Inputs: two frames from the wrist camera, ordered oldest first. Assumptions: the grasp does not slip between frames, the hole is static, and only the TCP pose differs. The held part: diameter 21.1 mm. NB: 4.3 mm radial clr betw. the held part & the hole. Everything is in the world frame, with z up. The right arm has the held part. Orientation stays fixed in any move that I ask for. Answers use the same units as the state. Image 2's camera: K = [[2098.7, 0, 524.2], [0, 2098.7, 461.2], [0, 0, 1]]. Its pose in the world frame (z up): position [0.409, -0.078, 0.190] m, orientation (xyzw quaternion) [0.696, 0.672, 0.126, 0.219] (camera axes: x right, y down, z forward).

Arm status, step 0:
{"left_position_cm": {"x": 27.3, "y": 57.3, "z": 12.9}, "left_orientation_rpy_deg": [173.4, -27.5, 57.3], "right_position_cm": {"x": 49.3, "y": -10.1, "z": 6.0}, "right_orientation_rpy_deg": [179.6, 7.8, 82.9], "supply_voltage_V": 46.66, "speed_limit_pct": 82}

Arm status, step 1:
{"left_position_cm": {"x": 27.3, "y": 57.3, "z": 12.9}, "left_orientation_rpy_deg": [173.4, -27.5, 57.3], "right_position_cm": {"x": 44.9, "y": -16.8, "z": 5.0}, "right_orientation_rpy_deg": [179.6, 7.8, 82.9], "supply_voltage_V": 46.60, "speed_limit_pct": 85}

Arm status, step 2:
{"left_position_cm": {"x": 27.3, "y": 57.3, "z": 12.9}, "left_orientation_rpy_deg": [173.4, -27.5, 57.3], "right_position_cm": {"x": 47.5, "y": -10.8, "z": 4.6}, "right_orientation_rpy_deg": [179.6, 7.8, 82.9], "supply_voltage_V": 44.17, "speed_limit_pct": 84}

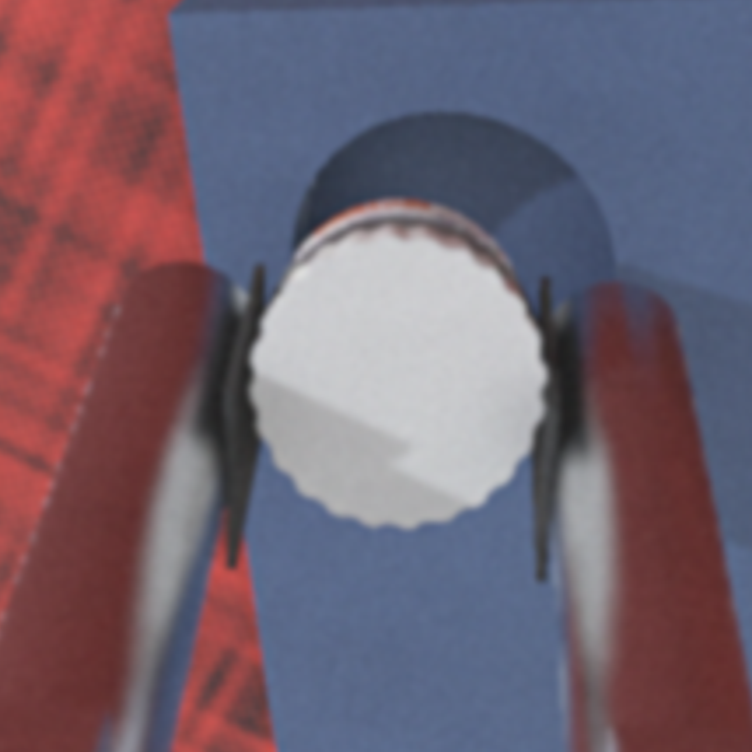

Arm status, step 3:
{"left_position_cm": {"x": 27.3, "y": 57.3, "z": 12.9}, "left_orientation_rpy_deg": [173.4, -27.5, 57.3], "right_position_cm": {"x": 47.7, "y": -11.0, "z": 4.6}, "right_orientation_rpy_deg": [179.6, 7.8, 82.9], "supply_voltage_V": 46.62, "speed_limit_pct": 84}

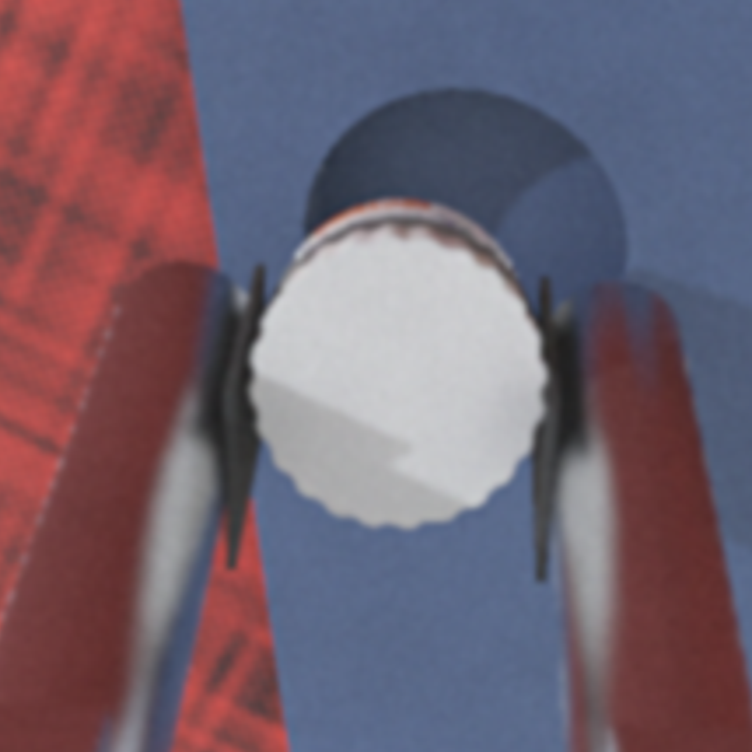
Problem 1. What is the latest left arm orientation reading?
[173.4, -27.5, 57.3]
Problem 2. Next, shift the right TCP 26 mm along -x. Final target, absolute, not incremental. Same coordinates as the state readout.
{"x": 45.1, "y": -11.0, "z": 4.6}
